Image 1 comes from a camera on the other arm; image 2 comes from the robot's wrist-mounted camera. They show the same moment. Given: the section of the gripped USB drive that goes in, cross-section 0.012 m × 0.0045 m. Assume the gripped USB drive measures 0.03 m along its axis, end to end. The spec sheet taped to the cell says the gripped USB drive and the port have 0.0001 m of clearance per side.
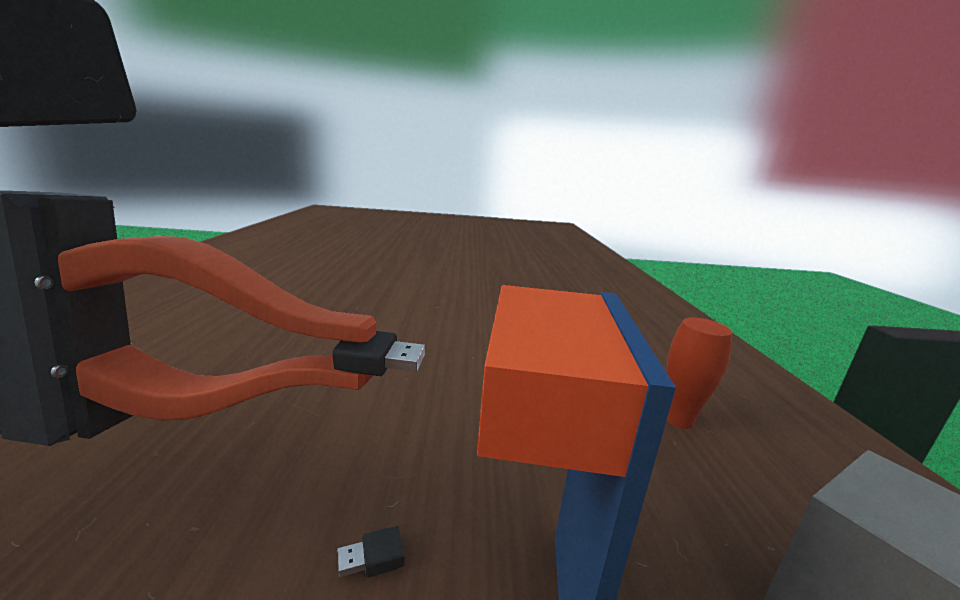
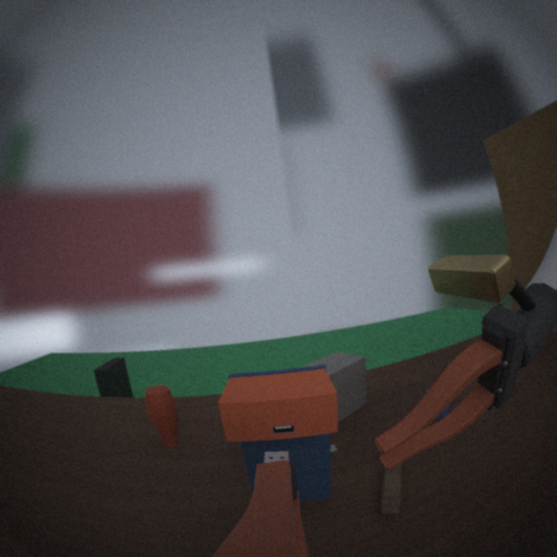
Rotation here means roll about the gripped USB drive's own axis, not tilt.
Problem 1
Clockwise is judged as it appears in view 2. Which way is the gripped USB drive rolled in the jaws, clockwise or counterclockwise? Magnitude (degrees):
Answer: 11° clockwise
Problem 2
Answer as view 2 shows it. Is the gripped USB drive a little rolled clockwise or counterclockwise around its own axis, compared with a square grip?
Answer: Clockwise
